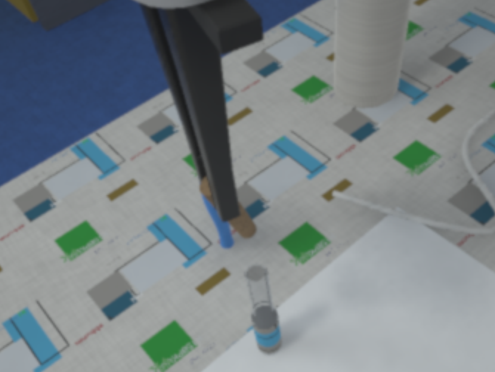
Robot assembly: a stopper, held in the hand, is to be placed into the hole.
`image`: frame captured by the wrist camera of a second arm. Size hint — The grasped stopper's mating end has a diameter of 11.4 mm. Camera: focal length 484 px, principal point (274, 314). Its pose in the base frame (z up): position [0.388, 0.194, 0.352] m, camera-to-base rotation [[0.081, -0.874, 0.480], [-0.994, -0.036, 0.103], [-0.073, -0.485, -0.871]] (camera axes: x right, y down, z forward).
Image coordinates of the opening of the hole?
(256, 273)

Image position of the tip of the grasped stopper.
(248, 230)

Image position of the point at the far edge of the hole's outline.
(254, 265)

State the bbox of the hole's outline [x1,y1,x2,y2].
[246, 265, 265, 281]

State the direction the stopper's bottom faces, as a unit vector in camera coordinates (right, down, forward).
[0.35, 0.34, 0.87]

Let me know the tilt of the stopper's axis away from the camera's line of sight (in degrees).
39 deg

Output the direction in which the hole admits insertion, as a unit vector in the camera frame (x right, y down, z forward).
[0.07, 0.49, 0.87]

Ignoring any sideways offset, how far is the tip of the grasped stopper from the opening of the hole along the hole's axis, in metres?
0.0416 m

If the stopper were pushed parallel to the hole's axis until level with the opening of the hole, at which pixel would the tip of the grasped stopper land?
(256, 273)

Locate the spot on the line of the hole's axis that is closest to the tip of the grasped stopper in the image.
(248, 230)

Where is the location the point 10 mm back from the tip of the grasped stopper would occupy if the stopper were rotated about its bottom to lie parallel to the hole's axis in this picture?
(246, 218)

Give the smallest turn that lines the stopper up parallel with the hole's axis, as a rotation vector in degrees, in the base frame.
[16, 9, 0]

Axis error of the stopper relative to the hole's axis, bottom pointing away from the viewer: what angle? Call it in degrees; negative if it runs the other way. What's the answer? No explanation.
5

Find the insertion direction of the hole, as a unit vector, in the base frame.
[0.00, 0.00, -1.00]

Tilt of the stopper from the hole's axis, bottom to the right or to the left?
right

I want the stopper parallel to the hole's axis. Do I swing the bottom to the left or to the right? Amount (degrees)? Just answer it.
left, 18 deg
